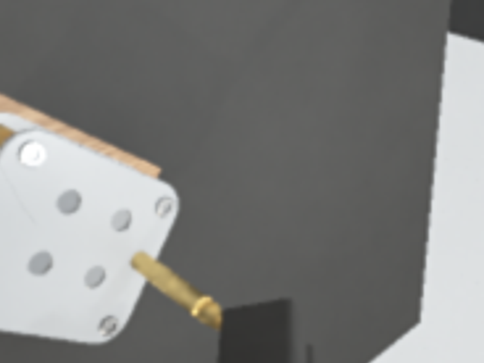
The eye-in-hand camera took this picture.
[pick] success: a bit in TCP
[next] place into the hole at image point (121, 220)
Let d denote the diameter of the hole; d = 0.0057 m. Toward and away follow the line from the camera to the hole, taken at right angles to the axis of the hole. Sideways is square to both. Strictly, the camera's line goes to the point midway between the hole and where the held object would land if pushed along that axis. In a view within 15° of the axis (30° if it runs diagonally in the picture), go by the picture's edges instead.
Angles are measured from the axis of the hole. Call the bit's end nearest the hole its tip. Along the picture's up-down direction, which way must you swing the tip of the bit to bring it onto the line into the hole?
Downward
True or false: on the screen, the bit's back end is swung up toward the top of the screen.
False
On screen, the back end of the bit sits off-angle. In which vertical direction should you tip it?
Up
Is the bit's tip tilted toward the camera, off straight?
No.
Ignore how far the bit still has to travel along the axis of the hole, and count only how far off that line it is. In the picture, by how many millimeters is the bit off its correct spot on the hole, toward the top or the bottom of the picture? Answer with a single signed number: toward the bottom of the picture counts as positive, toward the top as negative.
+6 mm
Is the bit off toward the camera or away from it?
away
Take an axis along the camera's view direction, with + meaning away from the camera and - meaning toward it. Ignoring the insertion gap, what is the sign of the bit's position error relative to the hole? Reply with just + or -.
+
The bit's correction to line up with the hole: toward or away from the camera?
Toward
